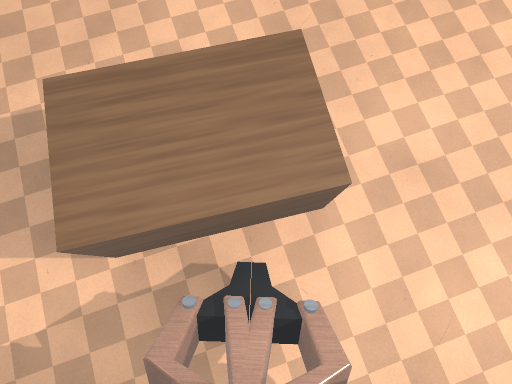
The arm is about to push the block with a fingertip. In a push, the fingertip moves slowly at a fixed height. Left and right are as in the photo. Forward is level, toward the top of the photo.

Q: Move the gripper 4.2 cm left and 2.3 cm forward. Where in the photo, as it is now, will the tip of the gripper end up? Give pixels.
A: (153, 217)

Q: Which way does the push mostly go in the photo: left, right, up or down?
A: left

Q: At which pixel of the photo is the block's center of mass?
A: (201, 152)

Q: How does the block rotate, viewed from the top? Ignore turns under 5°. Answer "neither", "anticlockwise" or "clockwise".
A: clockwise

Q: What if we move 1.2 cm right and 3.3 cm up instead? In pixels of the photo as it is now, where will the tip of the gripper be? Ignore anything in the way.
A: (288, 275)

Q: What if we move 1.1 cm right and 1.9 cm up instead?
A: (281, 275)
